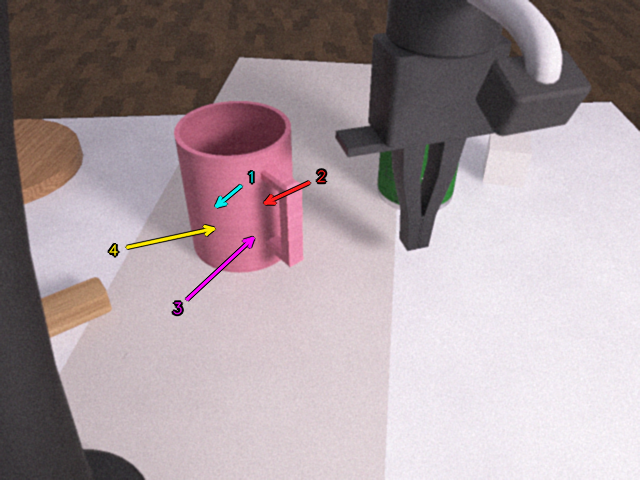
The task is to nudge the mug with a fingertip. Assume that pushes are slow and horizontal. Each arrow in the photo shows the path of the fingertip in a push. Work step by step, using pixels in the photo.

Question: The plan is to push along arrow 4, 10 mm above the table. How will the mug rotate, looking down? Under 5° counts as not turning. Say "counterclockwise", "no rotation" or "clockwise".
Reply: Center of mass: [244, 198]
Path: [127, 247] to [213, 228]
Looking along the push, its line passes 13 mm left of the center of mass.
Pushing on the left turns it clockwise.
Answer: clockwise
